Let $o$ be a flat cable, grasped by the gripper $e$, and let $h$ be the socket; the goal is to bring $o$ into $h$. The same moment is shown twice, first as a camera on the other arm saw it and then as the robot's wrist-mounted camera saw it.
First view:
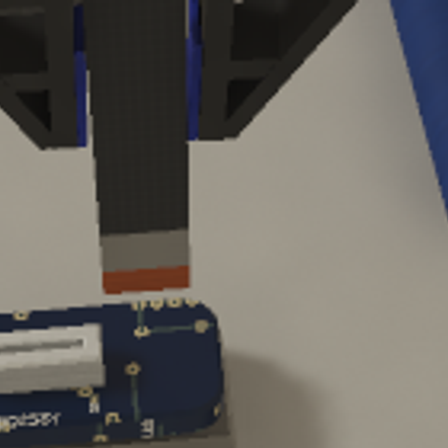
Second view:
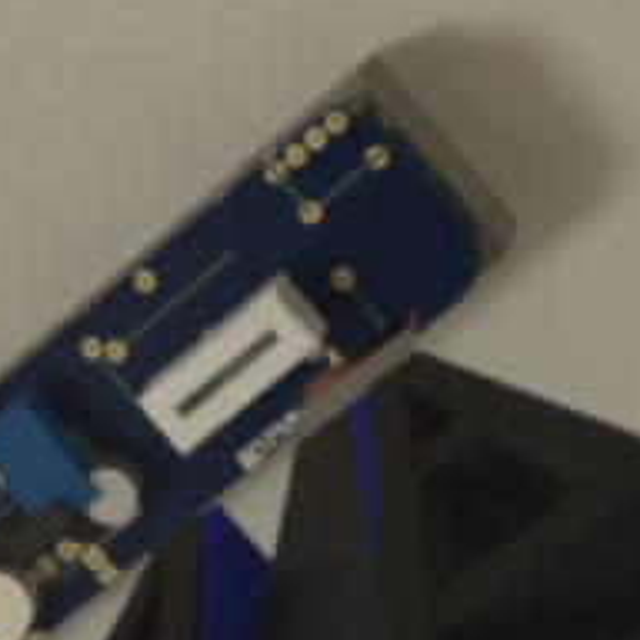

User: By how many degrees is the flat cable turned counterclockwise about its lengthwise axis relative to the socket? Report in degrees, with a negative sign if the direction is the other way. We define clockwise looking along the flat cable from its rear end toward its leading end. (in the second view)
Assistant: -2
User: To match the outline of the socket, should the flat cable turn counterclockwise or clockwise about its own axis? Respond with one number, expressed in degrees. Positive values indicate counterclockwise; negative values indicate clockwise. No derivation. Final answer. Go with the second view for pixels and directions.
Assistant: 2
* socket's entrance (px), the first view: (39, 345)
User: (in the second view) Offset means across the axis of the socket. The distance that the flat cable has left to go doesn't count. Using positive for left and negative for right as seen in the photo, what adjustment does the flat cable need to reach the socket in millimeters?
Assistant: +9.8 mm
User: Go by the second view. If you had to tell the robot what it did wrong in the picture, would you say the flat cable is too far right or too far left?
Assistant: I'd say it's too far right.
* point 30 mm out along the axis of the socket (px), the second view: (161, 535)
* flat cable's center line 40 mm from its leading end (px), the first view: (134, 24)
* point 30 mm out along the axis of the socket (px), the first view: (23, 161)
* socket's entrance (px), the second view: (228, 374)
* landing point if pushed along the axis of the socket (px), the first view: (147, 353)
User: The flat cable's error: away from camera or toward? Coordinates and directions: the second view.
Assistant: Toward the camera.
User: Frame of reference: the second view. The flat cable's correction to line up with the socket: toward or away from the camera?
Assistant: Away
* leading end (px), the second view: (361, 349)
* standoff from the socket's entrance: 11.2 mm
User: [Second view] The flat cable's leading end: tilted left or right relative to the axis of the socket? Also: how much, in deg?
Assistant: left, 2°
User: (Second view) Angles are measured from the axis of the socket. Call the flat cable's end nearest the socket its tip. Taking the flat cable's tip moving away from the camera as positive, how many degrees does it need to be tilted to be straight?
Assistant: 3°
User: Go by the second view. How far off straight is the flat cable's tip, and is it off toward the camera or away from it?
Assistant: 3°, toward the camera
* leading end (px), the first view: (146, 289)
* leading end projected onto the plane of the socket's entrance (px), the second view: (371, 302)
